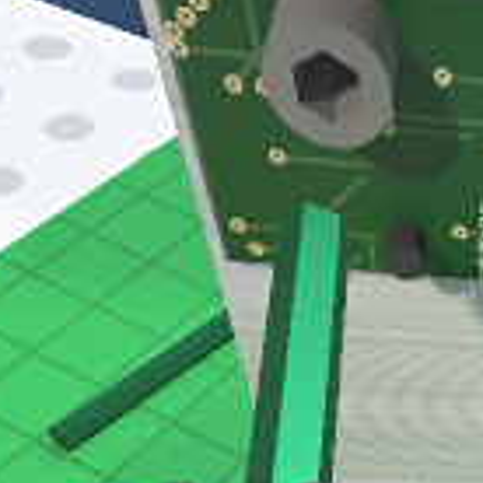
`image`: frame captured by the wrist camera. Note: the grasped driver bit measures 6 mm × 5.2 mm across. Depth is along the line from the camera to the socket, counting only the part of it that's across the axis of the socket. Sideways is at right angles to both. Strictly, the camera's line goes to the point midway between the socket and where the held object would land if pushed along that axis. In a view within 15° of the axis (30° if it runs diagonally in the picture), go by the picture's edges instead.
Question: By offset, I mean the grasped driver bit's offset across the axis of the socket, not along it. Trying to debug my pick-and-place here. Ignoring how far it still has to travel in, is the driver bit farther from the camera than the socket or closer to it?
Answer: Farther

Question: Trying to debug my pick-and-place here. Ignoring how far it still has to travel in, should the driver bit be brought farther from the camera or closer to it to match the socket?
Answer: Closer

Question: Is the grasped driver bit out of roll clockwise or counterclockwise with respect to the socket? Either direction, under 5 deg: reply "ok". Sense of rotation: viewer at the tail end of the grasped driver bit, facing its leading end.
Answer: Counterclockwise

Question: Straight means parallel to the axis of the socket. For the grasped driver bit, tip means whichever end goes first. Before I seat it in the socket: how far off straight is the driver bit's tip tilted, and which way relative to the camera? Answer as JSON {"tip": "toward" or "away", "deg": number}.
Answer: {"tip": "toward", "deg": 2}

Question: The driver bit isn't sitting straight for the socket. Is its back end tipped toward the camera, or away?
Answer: Away

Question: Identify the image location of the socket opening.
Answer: (328, 88)

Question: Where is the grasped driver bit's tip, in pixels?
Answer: (316, 229)

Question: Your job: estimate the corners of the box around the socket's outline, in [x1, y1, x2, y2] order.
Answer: [292, 51, 362, 122]

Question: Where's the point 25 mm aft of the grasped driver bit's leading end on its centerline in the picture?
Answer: (292, 454)

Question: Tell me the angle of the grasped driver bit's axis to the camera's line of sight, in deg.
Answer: 39 deg

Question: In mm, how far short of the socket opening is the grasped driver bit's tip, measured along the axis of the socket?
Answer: 10.6 mm

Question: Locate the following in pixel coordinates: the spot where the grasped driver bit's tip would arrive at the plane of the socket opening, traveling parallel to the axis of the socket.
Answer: (327, 157)

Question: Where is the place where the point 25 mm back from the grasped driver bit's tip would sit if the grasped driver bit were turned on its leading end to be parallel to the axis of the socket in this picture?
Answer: (281, 446)
